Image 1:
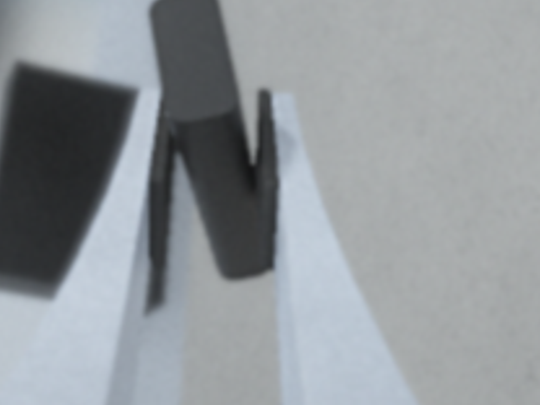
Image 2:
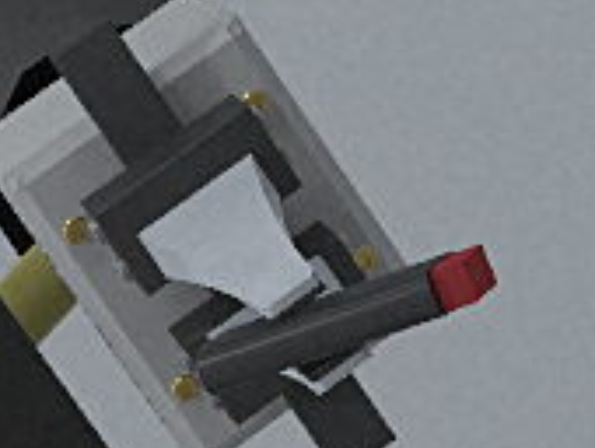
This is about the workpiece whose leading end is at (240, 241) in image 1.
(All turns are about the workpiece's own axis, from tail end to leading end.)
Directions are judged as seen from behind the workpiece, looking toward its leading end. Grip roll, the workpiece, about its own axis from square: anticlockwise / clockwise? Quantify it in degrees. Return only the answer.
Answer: Anticlockwise, 11°
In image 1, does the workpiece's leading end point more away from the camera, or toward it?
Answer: Away
